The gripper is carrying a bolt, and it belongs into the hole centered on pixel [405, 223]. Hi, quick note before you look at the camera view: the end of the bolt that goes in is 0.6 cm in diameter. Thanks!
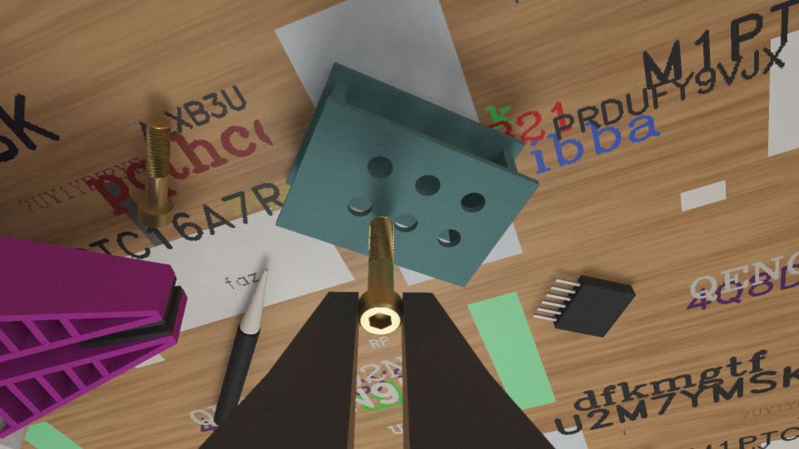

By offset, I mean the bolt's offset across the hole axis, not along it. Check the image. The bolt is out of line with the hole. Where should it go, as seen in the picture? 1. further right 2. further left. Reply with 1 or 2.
1
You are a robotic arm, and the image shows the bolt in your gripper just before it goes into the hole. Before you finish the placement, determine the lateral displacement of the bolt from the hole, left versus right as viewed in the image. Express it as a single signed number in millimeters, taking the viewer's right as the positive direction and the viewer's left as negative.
-6 mm
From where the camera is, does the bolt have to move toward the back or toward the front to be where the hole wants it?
back
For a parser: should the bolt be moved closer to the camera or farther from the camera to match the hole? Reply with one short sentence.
It should be moved farther from the camera.
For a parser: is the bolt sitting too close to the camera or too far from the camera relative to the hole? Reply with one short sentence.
It is too close to the camera.
